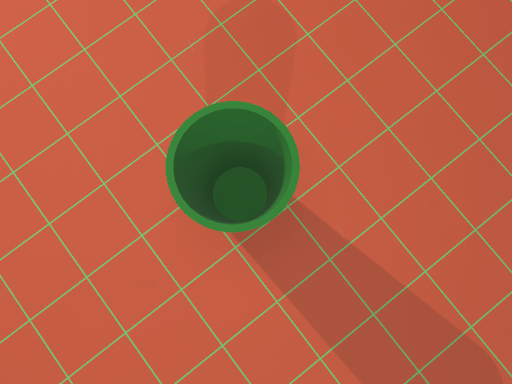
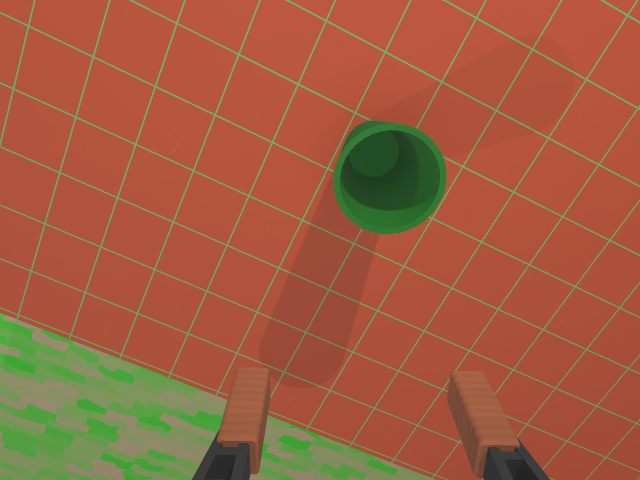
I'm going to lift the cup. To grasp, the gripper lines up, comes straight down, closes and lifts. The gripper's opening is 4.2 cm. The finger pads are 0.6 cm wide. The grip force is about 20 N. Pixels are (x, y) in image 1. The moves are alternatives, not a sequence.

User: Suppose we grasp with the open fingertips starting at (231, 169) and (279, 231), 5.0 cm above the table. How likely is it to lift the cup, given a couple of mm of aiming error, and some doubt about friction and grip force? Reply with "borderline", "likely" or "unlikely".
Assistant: likely

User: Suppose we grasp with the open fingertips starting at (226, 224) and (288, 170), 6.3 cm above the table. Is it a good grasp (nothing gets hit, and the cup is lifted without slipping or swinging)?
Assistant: No

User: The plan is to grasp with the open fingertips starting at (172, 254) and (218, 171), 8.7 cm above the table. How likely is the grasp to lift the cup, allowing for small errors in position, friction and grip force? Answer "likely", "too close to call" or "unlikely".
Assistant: too close to call
